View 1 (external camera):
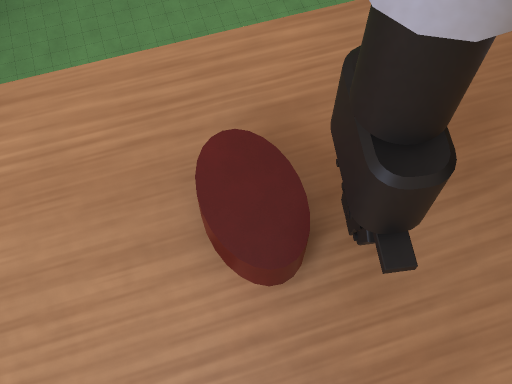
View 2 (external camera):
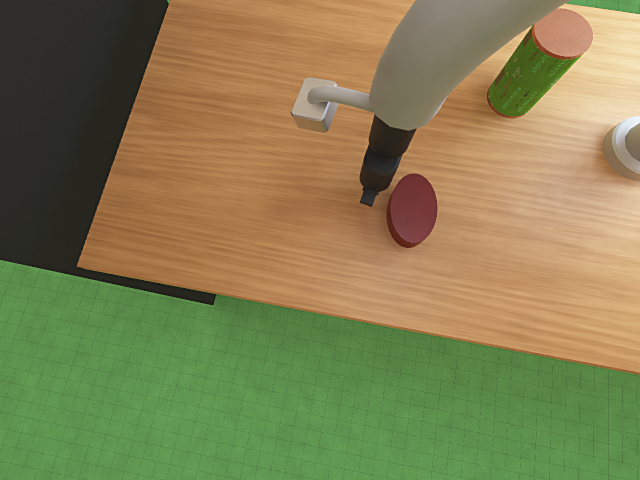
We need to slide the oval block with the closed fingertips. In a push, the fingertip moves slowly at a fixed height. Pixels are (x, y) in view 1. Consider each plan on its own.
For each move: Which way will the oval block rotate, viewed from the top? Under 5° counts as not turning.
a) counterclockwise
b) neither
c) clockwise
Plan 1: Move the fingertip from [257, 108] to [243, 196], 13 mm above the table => a
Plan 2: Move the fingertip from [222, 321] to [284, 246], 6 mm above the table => a
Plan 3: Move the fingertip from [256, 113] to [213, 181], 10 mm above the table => a
